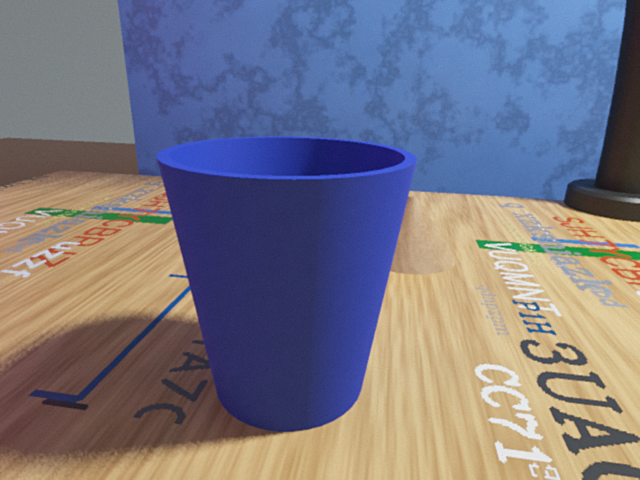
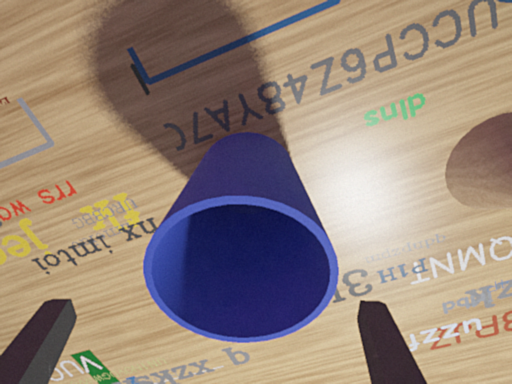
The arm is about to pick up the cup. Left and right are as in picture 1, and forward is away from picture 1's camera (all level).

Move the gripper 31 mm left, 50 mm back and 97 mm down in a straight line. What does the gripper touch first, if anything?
Nothing
